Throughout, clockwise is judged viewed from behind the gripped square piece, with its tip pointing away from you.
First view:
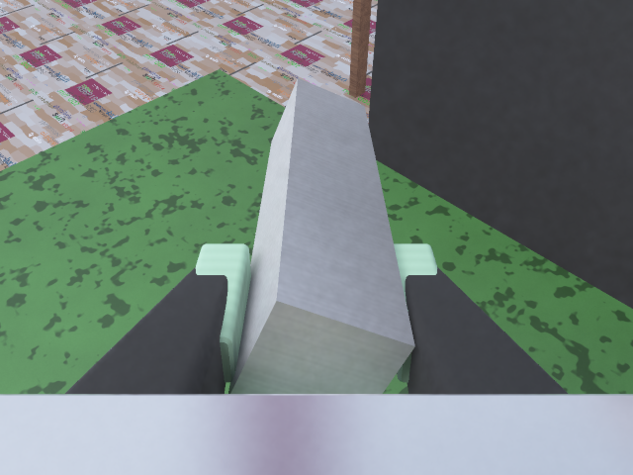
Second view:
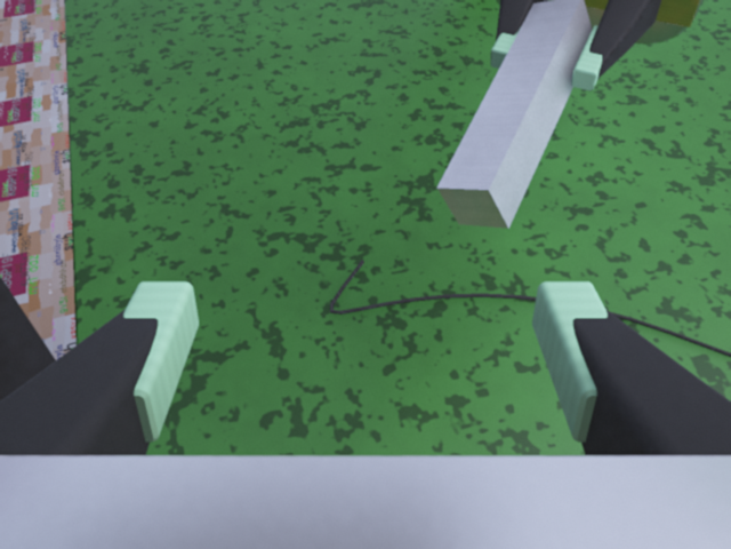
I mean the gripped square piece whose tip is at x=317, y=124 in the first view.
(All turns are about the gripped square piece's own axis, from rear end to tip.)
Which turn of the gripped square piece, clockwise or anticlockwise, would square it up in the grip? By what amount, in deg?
23° anticlockwise
